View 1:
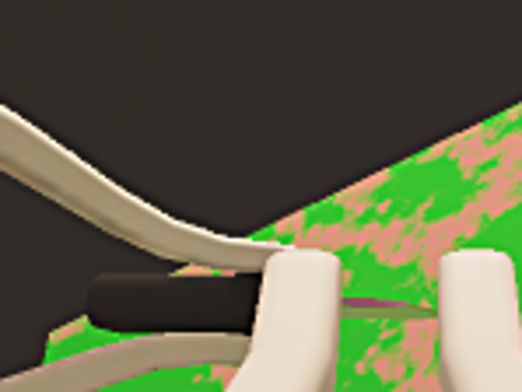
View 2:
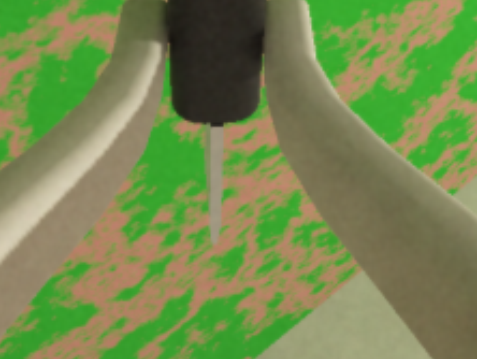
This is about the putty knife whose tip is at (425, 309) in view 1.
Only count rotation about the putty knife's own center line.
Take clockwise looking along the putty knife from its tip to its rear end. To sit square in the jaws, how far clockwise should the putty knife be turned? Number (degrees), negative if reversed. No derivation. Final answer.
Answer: -5
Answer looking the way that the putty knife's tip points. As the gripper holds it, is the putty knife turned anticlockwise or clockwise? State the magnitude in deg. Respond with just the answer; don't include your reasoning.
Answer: anticlockwise, 5°
